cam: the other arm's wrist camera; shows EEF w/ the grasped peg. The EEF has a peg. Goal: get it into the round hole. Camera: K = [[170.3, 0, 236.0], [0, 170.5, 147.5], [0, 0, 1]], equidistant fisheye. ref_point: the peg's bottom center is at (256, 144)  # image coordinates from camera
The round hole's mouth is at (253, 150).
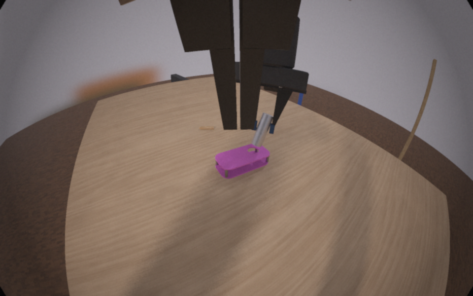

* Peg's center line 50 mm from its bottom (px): (267, 117)
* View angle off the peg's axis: 73 degrees
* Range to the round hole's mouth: 29.6 cm
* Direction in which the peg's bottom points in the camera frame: [-0.33, 0.88, 0.35]
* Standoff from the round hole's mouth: 13 mm
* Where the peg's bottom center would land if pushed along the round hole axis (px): (255, 150)
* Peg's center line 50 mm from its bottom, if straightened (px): (259, 117)
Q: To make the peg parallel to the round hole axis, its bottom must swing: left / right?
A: Right
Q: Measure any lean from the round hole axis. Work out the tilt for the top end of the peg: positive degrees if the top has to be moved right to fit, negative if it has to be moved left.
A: -14°
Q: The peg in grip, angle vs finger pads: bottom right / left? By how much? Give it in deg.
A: Left, 12 degrees
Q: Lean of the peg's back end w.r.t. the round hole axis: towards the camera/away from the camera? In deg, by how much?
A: Away, 15 degrees
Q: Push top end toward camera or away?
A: toward
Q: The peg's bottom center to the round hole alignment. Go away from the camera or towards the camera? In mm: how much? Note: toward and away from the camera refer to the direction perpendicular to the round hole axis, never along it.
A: Can't tell exactly from this view: somewhere between 11 mm towards and 2 mm away. I'd look again from closer, or from another side.
